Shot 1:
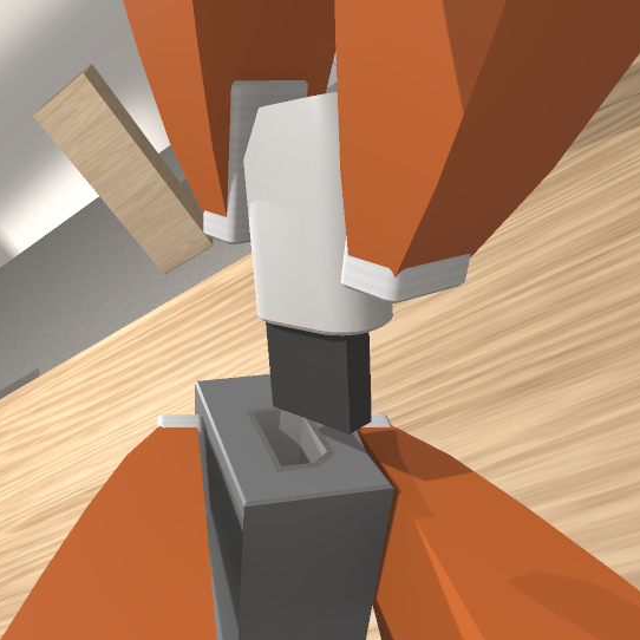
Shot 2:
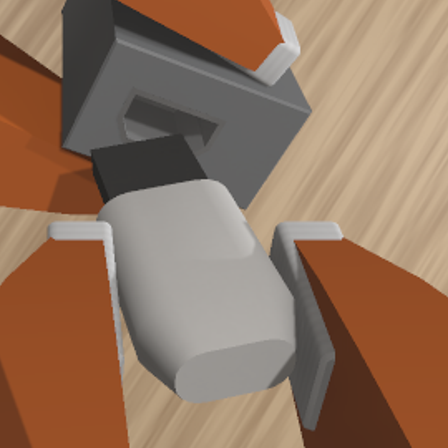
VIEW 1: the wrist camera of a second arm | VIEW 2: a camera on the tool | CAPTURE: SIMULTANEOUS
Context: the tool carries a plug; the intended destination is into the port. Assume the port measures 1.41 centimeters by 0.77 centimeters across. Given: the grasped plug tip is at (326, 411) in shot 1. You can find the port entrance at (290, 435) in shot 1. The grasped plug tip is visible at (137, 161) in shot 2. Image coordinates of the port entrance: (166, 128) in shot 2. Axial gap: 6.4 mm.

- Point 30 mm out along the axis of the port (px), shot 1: (306, 244)
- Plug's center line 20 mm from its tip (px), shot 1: (318, 274)
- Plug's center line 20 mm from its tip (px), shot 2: (176, 244)
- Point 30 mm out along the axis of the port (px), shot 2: (192, 258)
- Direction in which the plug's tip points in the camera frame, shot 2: [-0.17, -0.51, 0.85]
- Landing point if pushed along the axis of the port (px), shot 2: (133, 137)
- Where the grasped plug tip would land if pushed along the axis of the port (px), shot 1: (322, 448)
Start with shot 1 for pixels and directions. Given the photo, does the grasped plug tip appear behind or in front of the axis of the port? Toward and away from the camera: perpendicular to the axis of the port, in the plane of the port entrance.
In front
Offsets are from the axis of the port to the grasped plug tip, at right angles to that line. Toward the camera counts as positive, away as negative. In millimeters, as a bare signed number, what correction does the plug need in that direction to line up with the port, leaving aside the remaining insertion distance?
-2
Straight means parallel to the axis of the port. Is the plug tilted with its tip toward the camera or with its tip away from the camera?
It's tilted 6° with its tip toward the camera.
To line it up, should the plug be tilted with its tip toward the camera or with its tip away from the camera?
Tilt it 6° with its tip away from the camera.
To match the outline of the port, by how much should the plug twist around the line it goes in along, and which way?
Clockwise, 28°.
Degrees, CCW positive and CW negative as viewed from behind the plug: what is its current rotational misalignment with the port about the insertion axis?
28°
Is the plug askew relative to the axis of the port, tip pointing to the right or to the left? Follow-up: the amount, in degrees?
Right, 8 degrees
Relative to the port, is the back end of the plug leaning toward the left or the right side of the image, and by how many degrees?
Toward the left side, 8 degrees
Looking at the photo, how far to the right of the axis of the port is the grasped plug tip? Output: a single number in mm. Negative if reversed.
5
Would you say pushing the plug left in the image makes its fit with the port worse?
No
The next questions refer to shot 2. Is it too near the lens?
No
